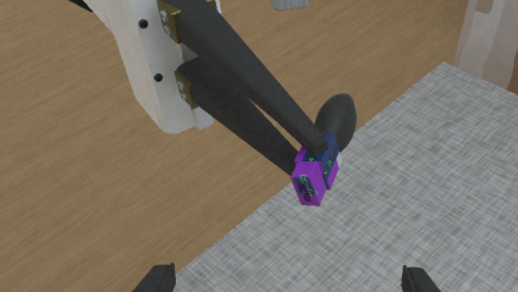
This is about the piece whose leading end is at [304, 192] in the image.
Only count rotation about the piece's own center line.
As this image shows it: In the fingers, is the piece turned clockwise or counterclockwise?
counterclockwise
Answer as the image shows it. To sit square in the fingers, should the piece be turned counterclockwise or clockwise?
clockwise
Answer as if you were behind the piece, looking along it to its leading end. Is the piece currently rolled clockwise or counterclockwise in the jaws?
clockwise
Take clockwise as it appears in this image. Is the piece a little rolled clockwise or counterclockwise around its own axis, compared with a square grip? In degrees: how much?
counterclockwise, 16°
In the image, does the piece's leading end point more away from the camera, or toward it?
toward
